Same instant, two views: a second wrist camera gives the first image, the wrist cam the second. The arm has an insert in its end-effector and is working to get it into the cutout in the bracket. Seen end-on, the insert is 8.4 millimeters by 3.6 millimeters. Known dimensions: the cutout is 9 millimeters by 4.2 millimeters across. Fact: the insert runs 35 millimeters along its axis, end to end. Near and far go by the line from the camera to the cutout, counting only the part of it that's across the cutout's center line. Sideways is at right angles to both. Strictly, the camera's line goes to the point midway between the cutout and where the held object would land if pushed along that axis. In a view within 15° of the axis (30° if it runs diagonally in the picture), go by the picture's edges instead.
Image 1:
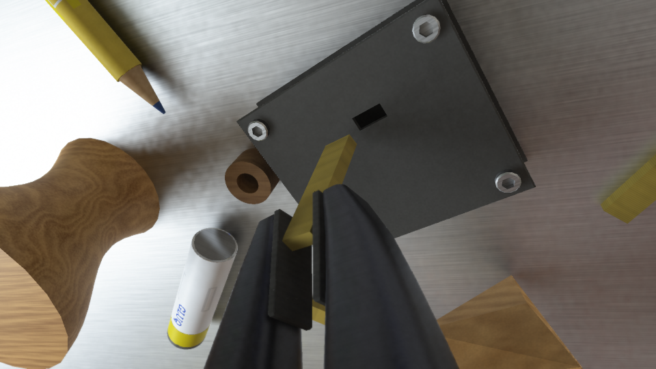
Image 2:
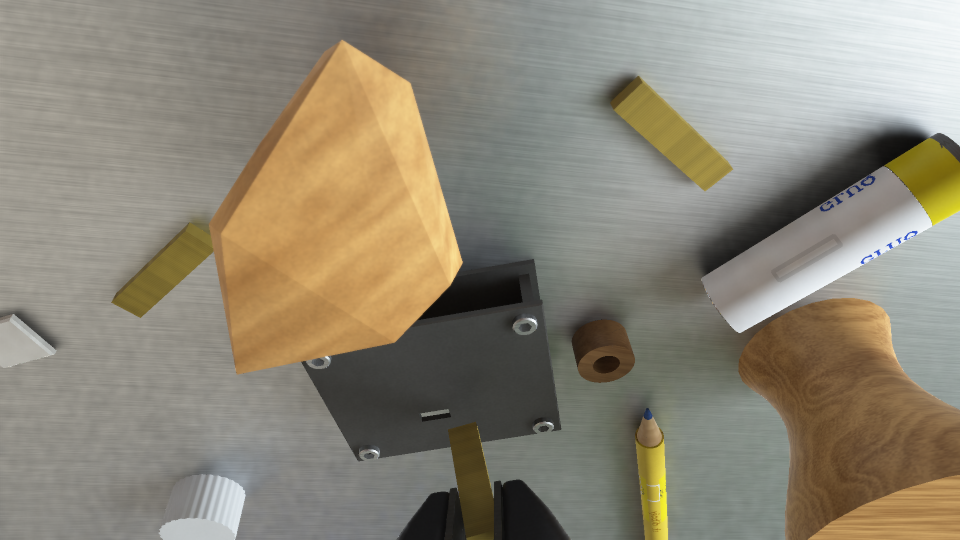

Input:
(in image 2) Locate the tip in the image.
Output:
(463, 429)
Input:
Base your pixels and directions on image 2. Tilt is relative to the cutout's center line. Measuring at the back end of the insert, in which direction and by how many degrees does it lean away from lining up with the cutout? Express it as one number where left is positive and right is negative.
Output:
-5.9°
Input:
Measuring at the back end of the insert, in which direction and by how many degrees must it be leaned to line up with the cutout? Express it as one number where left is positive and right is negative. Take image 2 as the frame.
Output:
+5.9°
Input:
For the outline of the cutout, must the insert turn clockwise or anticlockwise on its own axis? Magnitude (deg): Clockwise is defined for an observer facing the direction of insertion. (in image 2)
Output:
Clockwise, 0.8°
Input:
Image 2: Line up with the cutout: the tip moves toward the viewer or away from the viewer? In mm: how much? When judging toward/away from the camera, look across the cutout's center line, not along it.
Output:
Away, 2.7 mm
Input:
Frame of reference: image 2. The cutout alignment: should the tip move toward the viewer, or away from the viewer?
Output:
Away
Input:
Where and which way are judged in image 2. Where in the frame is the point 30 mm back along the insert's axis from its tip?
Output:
(480, 519)
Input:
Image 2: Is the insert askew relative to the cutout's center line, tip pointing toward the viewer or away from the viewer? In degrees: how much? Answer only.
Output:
Away, 9.4°
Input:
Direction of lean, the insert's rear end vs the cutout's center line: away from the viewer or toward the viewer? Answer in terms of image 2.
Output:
Toward
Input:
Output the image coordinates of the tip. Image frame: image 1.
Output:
(341, 144)
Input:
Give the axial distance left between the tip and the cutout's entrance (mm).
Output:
7.3 mm
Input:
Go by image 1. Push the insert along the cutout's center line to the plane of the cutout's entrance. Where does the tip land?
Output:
(346, 134)
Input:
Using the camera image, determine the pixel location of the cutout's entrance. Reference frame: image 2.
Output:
(435, 415)
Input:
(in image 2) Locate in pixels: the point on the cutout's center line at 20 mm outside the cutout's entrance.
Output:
(436, 476)
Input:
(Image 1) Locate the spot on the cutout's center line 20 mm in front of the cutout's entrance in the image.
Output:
(355, 149)
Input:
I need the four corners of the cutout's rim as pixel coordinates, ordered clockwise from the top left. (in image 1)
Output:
(351, 118), (379, 103), (387, 116), (359, 130)
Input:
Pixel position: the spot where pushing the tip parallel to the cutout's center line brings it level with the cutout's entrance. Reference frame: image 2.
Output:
(462, 408)
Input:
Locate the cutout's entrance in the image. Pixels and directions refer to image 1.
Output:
(369, 117)
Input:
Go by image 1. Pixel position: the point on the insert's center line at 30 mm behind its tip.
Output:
(307, 224)
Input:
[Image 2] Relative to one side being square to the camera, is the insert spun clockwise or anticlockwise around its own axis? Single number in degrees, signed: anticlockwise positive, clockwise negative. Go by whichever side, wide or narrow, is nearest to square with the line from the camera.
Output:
4.6
